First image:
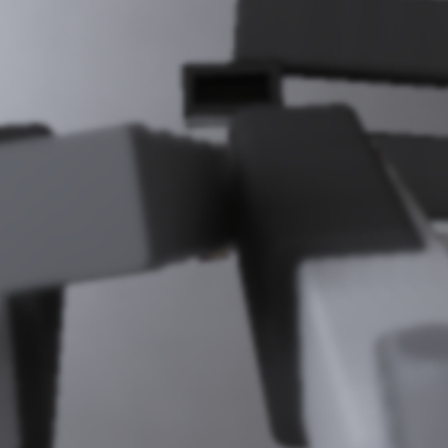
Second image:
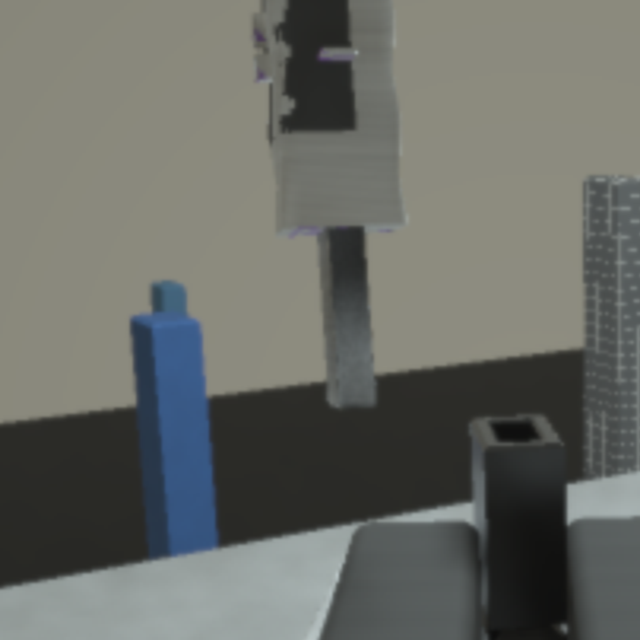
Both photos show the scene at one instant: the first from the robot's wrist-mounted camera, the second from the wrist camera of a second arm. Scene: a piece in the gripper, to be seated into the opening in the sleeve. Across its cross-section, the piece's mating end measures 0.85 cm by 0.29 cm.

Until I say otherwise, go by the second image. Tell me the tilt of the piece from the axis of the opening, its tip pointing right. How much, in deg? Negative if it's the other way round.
+1

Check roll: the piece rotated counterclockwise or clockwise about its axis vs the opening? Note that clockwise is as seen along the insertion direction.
Counterclockwise

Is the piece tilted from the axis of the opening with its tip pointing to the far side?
No

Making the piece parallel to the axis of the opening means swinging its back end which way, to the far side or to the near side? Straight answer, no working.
Near side

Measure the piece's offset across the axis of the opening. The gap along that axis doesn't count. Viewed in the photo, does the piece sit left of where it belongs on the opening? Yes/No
Yes

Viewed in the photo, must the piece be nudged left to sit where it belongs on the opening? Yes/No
No

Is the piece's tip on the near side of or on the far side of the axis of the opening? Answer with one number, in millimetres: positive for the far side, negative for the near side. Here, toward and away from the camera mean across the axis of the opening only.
-0.7

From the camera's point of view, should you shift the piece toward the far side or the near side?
The far side
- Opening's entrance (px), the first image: [232, 88]
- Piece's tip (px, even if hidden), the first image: [237, 200]
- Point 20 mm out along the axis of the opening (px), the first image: [235, 71]
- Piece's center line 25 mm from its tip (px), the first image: [209, 201]
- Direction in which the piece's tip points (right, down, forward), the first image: [0.15, 0.11, 0.98]
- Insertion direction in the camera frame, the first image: [0.02, 0.13, 0.99]
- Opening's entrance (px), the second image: [516, 429]
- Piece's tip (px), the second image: [351, 405]
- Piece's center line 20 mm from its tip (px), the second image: [334, 154]
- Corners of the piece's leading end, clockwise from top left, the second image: [329, 404], [362, 401], [375, 406], [340, 408]
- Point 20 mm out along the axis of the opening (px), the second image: [509, 182]
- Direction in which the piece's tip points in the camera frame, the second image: [0.05, 0.99, 0.10]
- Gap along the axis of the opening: 2.7 mm
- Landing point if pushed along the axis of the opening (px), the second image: [353, 438]
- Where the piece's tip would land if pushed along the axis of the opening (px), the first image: [237, 200]
